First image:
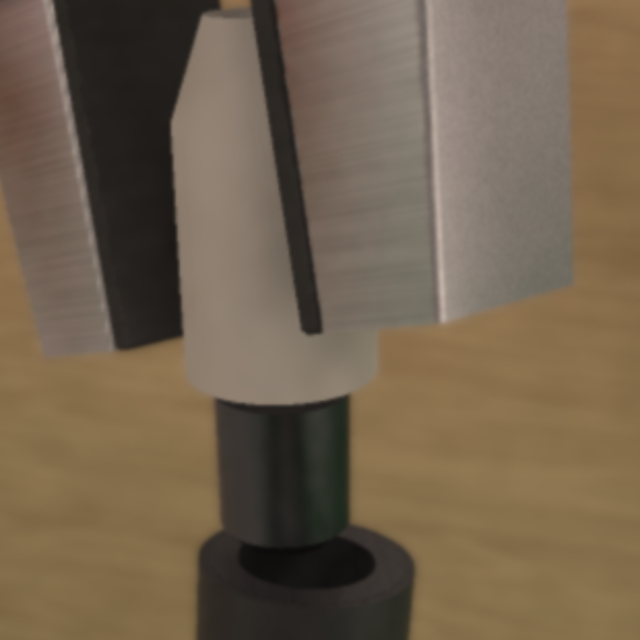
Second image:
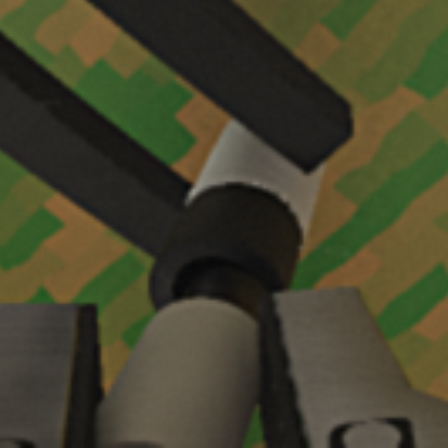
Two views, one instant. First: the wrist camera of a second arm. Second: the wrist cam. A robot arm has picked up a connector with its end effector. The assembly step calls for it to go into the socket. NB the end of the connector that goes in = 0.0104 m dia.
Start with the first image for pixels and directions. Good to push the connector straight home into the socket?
No. Swing the connector's rear end 4 degrees right and 4 degrees away from the camera, pivoting on its tip. Move the connector 0.17 cm right and 0.12 cm toward the camera. Then push it straight in.
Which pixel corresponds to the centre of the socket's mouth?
(306, 559)
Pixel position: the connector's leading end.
(285, 534)
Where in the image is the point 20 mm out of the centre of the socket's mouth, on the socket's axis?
(320, 312)
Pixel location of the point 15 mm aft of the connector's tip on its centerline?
(280, 356)
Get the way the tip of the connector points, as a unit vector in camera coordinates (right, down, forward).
[0.05, 0.91, 0.41]
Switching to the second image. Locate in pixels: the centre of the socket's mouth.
(215, 292)
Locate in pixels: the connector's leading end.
(230, 299)
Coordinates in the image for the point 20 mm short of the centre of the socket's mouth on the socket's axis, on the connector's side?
(176, 384)
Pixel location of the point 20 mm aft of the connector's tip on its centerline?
(193, 379)
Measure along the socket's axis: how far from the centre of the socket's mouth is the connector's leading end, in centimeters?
0.15 cm
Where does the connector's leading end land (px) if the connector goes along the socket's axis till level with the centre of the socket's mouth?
(232, 293)
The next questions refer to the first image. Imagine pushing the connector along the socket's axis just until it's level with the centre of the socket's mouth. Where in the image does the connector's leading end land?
(284, 551)
